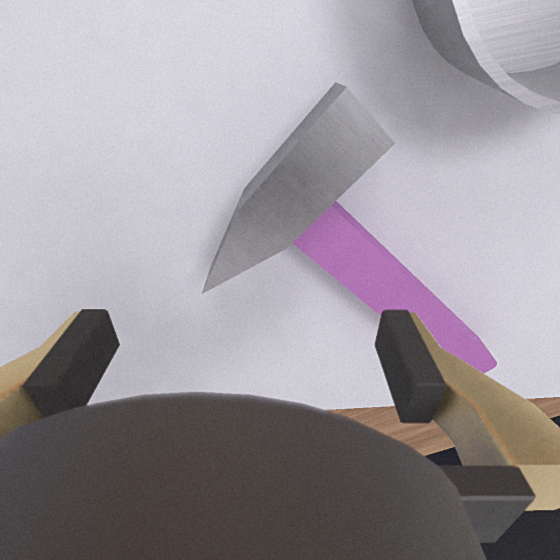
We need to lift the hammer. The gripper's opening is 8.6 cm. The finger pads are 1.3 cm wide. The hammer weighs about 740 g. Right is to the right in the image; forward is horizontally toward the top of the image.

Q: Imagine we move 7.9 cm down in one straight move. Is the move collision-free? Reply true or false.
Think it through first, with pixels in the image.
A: Path of the gripper's tip: (246, 327) to (258, 226)
Height above the table: 9.5 cm to 1.6 cm
After 7.3 cm, a finger hits the hammer at (355, 245).
Answer: false
